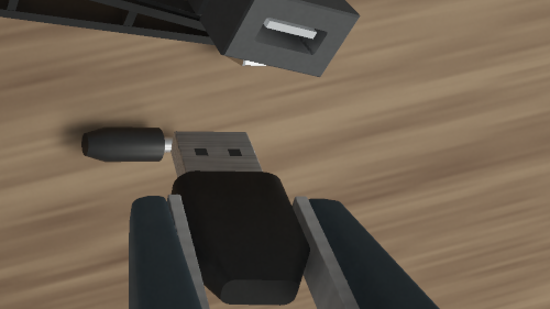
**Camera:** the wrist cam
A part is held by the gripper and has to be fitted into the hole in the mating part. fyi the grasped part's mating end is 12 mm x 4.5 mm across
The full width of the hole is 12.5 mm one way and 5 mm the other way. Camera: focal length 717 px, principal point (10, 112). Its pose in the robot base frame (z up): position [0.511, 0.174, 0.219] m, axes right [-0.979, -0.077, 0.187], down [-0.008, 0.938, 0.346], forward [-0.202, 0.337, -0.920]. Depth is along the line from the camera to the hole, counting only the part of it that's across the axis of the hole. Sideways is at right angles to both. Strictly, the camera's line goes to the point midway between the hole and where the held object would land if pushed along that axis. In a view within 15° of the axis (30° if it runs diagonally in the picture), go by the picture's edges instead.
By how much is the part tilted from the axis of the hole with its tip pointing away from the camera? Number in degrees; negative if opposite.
+5

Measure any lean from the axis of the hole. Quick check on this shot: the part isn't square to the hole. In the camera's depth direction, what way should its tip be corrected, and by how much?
Toward the camera, 5°

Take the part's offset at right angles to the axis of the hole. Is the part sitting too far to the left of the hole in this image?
Yes

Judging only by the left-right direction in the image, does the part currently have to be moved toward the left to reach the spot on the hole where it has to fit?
No

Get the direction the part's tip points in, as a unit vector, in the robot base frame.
[-0.18, -0.27, -0.95]

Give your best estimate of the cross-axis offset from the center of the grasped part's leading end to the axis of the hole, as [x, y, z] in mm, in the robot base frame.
[-16.3, -11.8, 4.6]

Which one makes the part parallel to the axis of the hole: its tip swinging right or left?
left

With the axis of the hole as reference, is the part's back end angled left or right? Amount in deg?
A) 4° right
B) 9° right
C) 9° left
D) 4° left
D

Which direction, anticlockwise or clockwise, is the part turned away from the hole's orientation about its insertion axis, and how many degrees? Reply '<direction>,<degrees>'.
anticlockwise,17

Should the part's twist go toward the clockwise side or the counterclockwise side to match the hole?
clockwise

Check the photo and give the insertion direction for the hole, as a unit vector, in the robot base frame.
[-0.07, -0.28, -0.96]

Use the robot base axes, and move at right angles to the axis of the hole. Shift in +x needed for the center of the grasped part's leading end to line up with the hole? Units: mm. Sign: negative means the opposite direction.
-16

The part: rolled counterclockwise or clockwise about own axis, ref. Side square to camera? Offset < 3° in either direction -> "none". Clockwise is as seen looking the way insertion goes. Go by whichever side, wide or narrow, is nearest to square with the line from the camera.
clockwise

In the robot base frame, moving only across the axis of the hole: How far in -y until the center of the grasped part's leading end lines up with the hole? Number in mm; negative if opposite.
+12

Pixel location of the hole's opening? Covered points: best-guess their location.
(291, 36)

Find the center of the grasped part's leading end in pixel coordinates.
(208, 141)

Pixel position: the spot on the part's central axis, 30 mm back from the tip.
(255, 281)

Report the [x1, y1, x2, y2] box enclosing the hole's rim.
[253, 16, 328, 55]

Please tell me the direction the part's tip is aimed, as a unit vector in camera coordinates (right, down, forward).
[0.02, -0.58, 0.81]

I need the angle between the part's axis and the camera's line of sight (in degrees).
40°

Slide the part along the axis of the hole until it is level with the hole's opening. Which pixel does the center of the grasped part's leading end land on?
(182, 90)
